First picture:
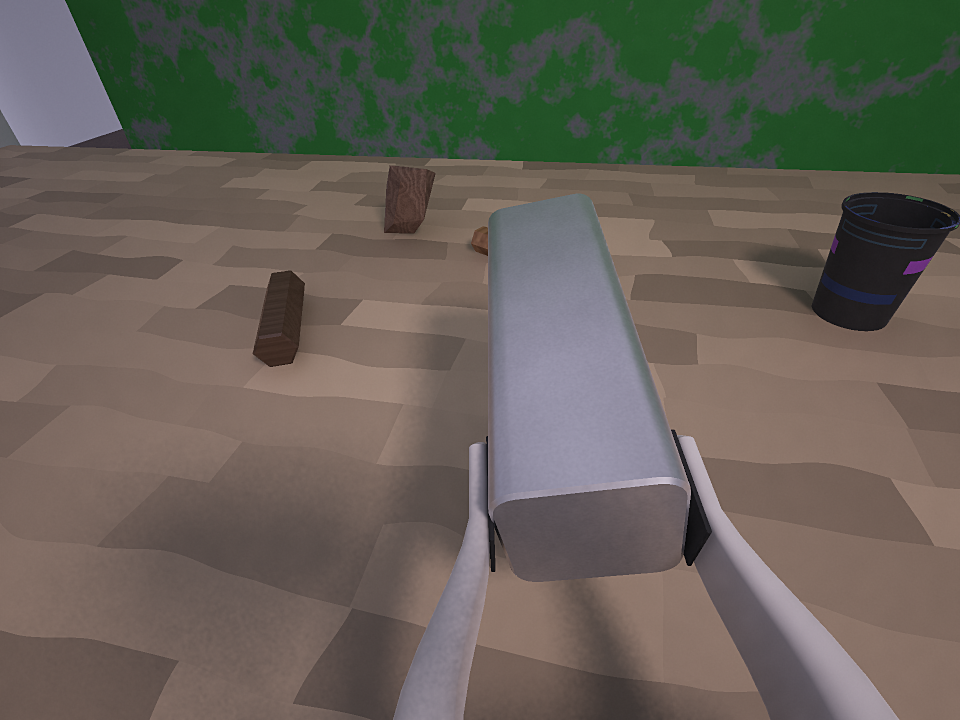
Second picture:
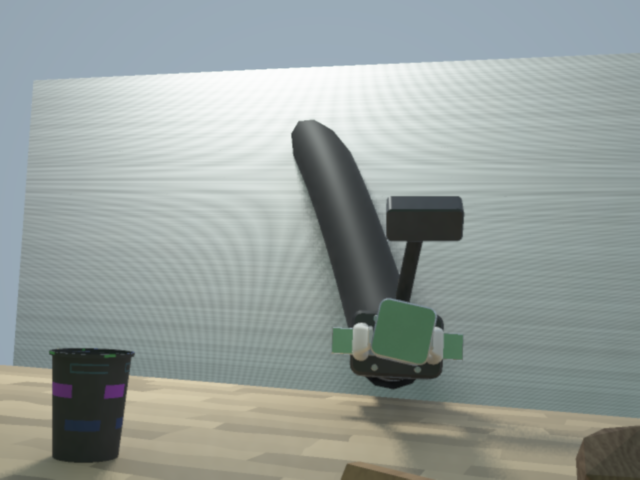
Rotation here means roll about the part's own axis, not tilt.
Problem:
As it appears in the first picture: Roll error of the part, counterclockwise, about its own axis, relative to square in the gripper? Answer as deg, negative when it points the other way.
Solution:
10

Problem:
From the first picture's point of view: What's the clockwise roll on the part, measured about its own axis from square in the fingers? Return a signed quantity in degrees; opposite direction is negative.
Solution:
-10

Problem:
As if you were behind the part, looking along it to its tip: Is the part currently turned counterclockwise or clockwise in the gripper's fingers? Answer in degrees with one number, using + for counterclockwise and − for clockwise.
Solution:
10

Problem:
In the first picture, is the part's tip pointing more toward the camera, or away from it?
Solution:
away

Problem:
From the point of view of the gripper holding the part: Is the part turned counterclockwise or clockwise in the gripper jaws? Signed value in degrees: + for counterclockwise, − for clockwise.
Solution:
10
